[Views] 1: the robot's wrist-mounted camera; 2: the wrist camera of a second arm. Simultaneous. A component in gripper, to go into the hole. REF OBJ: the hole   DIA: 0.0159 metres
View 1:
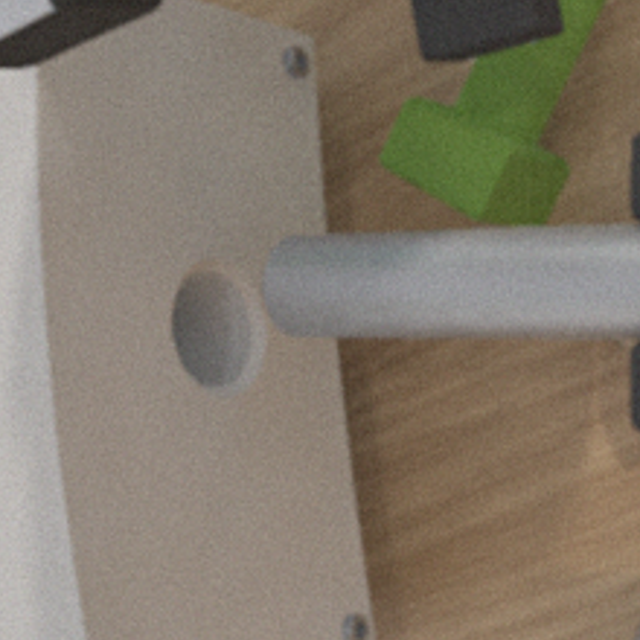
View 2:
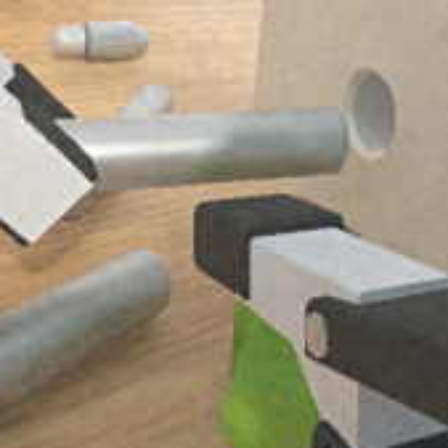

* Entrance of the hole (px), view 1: (220,327)
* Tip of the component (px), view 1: (288,286)
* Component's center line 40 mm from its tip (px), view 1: (566,282)
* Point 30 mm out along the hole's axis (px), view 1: (400,298)
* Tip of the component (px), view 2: (336,139)
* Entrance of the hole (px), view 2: (368,113)
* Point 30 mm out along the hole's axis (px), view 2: (235,119)
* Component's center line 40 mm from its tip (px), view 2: (134,152)
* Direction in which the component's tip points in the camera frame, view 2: [0.95, -0.02, 0.30]
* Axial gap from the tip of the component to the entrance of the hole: 9.8 mm
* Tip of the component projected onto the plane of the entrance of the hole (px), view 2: (377,137)
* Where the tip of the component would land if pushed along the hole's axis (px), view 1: (235,296)
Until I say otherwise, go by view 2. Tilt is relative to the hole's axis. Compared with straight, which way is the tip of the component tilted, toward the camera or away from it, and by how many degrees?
Toward the camera, 8°
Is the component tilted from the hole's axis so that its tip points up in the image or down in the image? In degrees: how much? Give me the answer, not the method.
0 degrees
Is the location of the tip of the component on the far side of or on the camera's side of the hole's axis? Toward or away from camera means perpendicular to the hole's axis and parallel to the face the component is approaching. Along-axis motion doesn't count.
Camera's side
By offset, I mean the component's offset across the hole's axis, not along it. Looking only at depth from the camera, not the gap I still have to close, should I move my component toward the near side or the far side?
Toward the far side.
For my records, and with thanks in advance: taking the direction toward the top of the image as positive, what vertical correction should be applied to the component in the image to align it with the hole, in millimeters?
+4.9 mm
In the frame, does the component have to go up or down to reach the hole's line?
It has to go up in the frame.
